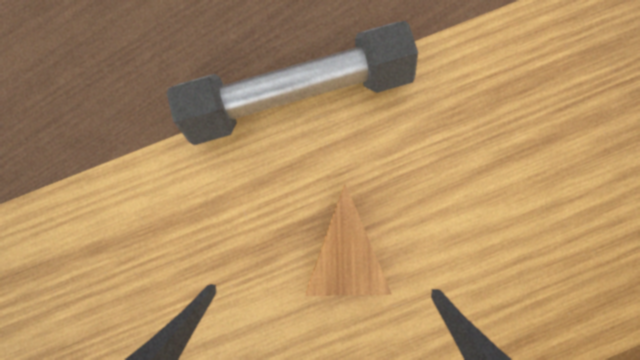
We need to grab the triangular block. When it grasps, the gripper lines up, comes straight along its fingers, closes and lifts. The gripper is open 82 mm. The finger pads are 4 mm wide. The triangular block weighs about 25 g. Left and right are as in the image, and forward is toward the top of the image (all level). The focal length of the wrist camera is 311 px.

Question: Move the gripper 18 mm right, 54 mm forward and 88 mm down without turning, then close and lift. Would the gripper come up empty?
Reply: Yes.

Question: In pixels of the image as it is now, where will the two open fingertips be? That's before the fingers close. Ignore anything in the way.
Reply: [289, 174] and [410, 176]

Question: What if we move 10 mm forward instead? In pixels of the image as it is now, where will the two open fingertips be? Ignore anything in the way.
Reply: [217, 260] and [430, 264]

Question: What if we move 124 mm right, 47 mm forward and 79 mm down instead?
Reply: [451, 182] and [580, 184]
